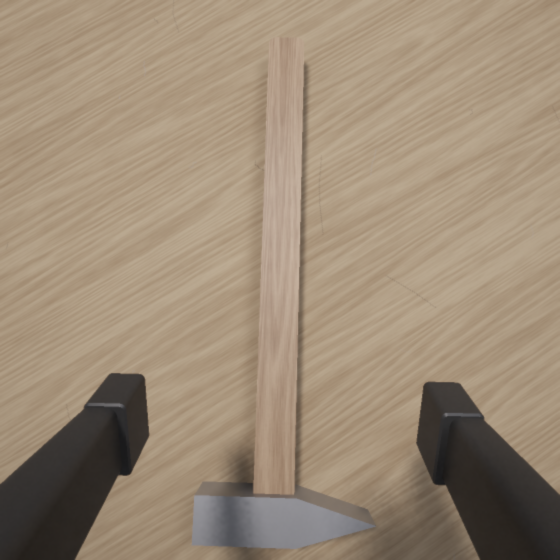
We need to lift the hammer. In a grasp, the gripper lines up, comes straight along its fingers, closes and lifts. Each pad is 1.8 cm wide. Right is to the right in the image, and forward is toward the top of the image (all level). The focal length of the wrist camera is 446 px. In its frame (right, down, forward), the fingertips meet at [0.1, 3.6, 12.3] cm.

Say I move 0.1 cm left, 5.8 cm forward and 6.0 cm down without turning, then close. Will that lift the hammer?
No.

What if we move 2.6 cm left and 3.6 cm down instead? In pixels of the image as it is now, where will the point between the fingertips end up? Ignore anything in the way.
[210, 396]

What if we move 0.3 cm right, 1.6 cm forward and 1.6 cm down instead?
[292, 352]

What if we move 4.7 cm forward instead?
[282, 242]
